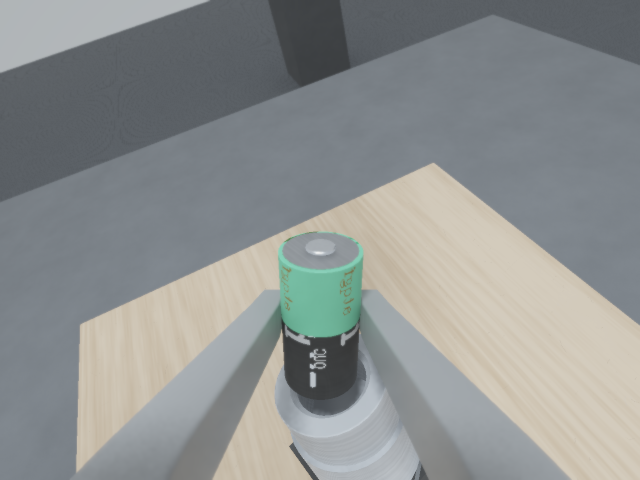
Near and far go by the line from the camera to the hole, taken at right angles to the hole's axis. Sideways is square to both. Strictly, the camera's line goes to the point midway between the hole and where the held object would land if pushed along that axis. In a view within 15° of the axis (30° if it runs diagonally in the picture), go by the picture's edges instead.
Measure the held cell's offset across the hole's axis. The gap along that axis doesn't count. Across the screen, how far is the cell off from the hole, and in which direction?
1.6 mm to the left
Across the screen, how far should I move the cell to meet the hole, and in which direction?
1.6 mm to the right
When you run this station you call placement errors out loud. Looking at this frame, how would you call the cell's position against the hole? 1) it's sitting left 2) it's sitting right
1
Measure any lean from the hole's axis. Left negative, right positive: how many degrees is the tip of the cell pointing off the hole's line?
-21°
